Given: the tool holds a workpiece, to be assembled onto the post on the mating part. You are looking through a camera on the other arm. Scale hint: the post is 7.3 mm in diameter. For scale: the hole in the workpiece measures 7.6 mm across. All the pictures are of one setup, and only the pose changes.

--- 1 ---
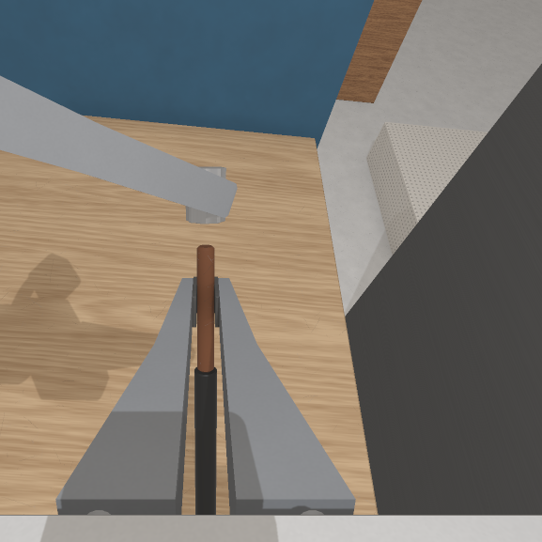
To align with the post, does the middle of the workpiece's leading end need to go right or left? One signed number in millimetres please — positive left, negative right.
0
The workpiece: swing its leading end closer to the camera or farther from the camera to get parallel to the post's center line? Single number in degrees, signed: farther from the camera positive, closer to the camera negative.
0
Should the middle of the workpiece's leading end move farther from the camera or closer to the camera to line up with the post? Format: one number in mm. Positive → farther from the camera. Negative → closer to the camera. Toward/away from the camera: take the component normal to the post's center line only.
0
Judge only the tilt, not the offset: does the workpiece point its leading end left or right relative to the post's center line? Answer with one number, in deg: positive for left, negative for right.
0
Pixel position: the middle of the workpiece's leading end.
[205, 220]
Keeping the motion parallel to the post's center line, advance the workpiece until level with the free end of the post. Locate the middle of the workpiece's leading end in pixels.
[205, 246]

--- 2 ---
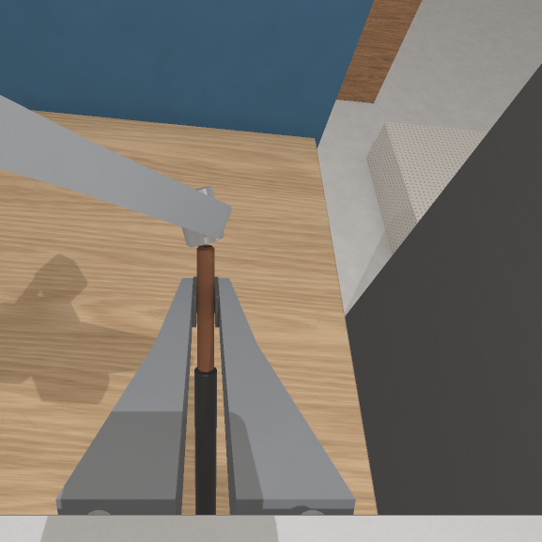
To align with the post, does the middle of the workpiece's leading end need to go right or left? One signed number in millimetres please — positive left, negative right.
0
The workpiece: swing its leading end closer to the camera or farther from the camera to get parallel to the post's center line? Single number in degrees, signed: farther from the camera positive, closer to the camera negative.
3
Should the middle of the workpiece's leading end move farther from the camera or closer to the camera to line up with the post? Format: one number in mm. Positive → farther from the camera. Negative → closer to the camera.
0
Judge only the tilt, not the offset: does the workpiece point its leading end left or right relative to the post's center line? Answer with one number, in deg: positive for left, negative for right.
-15
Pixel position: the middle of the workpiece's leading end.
[205, 241]
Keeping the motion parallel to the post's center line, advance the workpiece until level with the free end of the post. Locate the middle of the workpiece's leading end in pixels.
[205, 246]

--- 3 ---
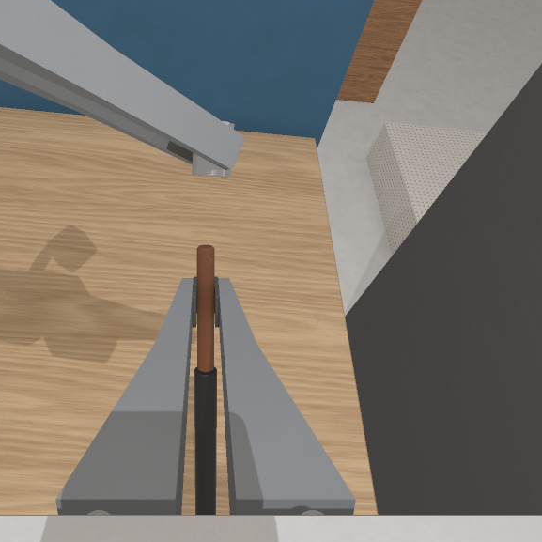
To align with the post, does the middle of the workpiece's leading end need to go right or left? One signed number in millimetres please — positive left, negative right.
2
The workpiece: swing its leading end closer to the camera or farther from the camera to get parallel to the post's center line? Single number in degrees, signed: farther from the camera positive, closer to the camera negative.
5
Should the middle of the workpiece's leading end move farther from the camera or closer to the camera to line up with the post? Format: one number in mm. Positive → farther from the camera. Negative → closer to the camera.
-8
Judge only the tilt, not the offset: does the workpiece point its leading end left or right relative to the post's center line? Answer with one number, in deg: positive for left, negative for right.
4
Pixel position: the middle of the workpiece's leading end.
[211, 176]
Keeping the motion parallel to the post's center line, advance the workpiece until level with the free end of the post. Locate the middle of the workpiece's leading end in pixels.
[210, 241]

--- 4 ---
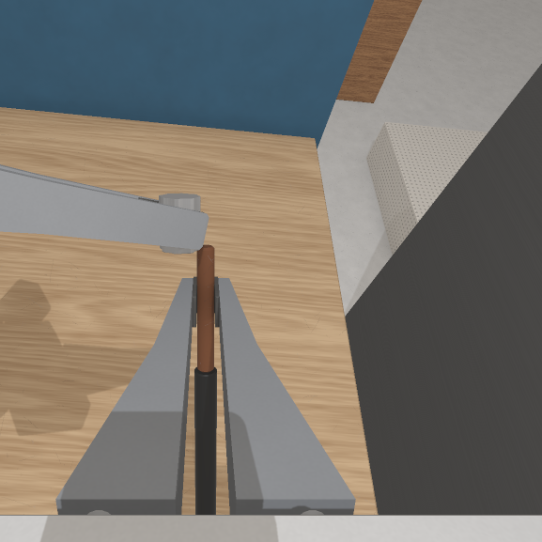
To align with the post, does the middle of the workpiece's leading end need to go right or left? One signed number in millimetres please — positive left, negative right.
-10
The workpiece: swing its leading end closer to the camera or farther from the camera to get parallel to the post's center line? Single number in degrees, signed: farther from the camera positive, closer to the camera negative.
-1
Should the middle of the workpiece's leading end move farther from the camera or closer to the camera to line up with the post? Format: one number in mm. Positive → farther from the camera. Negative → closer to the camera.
5
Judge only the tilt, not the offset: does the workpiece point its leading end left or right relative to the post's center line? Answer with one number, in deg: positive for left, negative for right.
1
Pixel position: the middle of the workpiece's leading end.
[180, 248]
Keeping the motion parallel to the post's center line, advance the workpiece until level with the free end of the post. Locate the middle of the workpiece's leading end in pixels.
[180, 249]

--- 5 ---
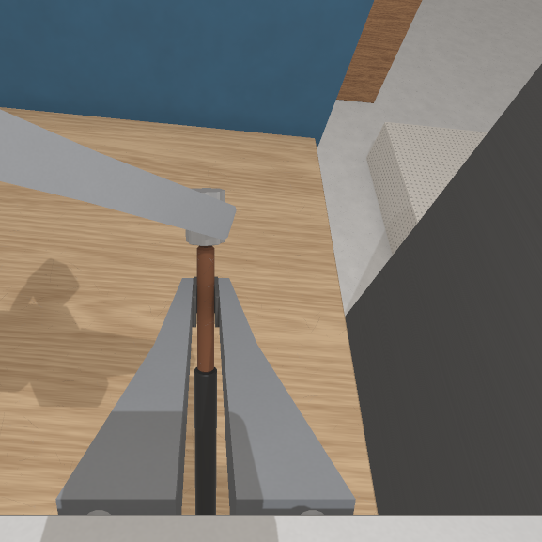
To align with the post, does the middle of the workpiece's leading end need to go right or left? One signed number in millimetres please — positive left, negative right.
0
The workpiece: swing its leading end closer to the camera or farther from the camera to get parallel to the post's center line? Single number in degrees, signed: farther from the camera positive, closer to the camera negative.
0
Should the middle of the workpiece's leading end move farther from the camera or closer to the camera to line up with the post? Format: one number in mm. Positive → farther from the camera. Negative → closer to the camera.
0
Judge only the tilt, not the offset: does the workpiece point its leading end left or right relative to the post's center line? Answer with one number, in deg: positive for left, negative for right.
0
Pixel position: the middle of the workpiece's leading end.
[205, 241]
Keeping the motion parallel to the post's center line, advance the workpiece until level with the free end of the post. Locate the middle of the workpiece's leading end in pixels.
[205, 246]

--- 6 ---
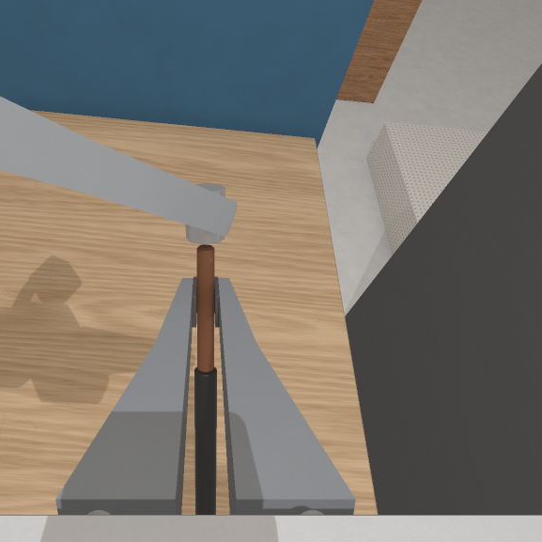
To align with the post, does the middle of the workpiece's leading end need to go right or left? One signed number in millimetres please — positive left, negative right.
0
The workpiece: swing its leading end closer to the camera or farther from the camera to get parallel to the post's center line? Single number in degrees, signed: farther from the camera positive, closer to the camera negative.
-6
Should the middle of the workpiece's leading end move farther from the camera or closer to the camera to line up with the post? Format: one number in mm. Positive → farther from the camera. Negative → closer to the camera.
0
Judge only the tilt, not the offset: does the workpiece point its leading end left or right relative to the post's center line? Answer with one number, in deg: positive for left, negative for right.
-1
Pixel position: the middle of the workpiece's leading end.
[205, 238]
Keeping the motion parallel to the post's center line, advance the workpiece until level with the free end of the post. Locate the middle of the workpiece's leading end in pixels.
[205, 246]

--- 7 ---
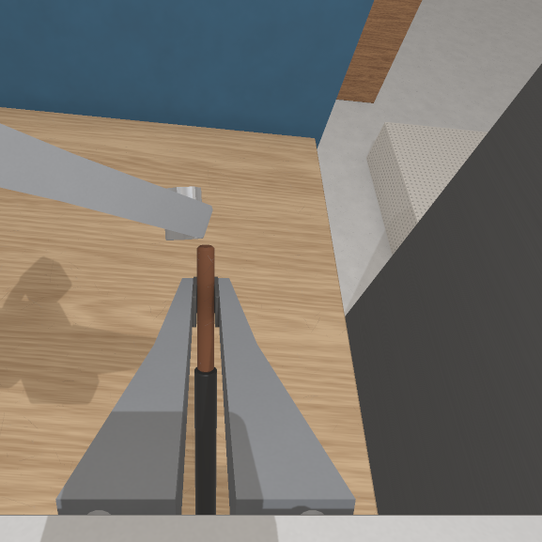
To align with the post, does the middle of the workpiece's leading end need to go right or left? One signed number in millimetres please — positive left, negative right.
-9
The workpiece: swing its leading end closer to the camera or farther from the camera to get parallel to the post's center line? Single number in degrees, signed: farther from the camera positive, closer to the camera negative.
11
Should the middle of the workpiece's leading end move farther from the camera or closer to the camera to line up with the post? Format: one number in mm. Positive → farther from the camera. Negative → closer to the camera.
-4
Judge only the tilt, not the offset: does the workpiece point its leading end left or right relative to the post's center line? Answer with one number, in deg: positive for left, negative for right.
-3
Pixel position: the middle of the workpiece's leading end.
[184, 239]
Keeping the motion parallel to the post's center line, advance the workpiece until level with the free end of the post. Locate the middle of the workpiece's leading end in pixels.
[184, 244]

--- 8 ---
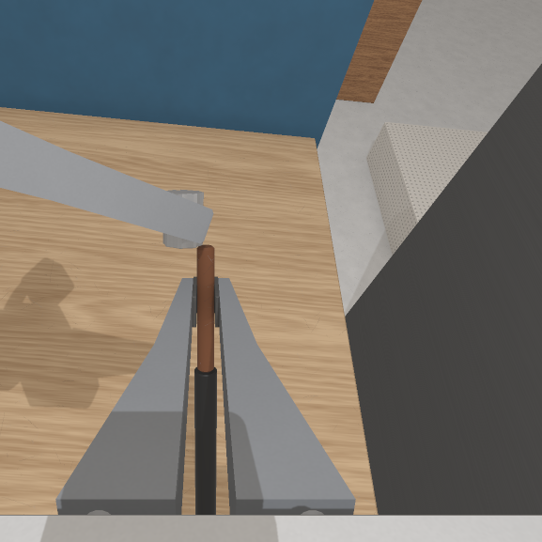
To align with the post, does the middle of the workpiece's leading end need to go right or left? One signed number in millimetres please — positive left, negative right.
-9
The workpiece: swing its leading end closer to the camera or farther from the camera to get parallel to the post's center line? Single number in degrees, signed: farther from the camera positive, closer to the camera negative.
1
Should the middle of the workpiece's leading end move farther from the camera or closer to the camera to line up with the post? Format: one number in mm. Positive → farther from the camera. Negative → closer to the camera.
3
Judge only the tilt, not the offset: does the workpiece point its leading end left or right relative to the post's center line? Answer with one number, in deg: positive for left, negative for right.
1
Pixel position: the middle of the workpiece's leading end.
[182, 244]
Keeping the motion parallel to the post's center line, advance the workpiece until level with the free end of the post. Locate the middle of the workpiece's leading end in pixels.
[182, 248]
